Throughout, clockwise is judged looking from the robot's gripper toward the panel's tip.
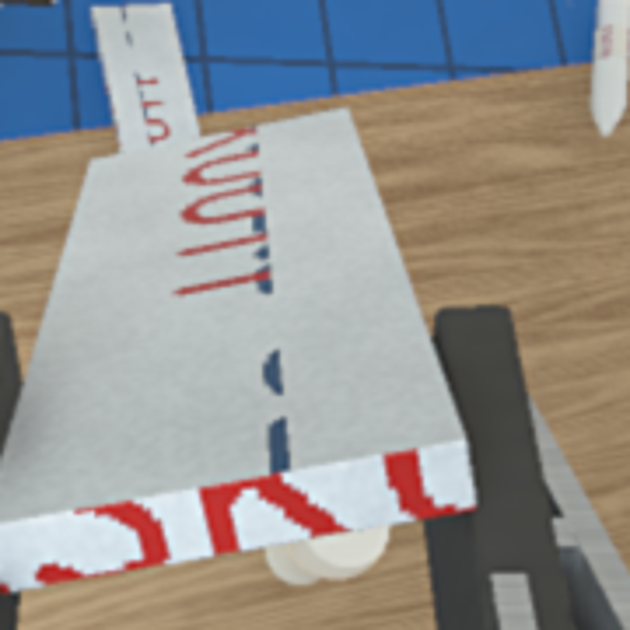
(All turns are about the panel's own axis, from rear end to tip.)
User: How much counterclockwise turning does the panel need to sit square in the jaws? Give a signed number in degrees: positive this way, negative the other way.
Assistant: -11.2
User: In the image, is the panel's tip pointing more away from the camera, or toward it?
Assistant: away
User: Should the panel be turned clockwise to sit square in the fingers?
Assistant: yes
